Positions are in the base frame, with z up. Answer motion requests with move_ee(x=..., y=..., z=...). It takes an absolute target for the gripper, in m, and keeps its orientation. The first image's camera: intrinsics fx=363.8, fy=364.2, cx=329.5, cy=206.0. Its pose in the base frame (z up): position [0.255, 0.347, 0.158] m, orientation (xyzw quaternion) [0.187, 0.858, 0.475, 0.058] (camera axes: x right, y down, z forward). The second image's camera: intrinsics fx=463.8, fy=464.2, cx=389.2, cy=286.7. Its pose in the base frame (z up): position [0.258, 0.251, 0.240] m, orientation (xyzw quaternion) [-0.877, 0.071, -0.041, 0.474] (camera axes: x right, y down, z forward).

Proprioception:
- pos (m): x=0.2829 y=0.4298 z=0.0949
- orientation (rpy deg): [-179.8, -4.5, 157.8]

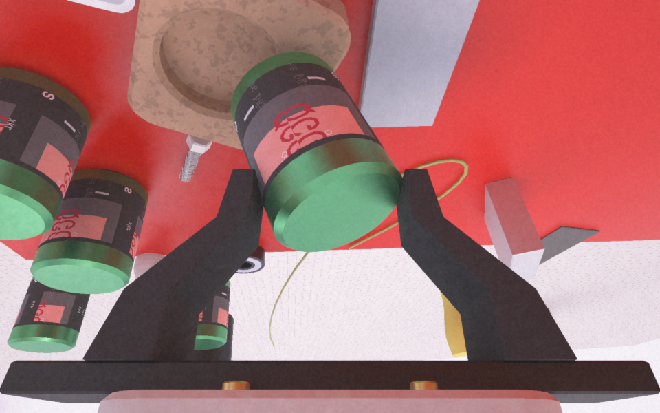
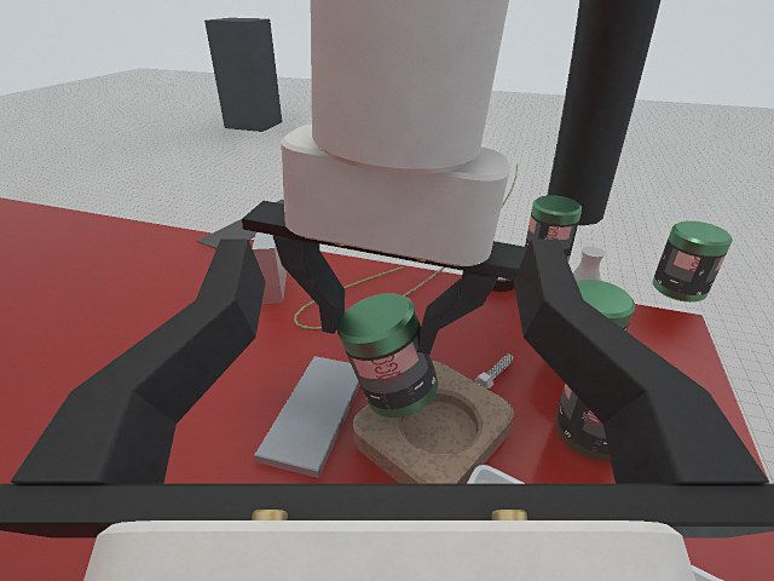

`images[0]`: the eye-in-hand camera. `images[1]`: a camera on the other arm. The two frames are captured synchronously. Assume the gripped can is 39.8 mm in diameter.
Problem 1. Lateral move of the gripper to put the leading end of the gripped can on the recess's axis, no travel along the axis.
move_ee(x=0.2997, y=0.4149, z=0.0949)
